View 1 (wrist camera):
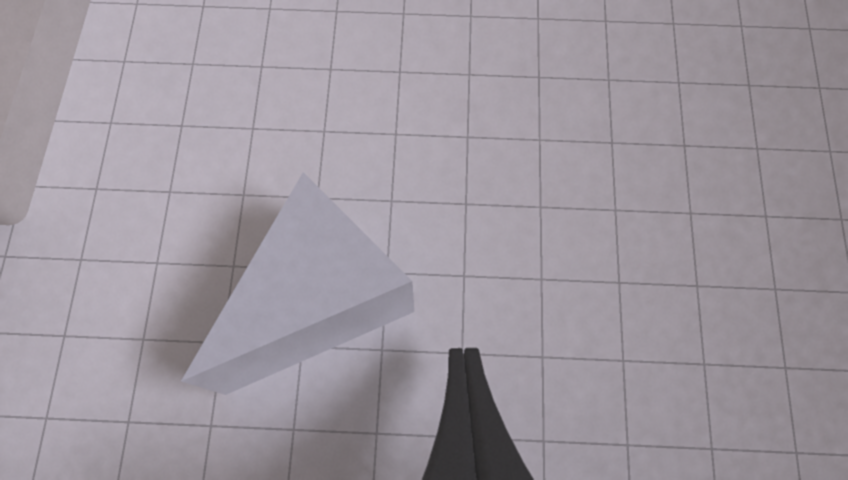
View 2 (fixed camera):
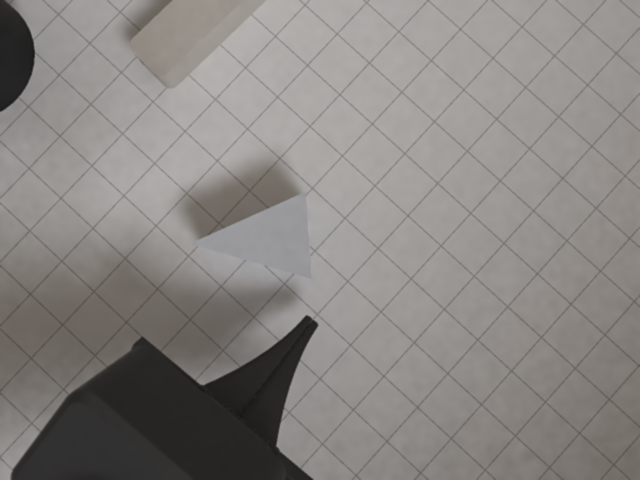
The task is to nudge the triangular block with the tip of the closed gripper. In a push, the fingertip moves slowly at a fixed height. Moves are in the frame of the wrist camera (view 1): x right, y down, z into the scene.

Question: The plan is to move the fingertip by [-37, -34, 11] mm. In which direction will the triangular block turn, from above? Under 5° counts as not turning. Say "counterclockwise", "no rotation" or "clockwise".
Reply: counterclockwise
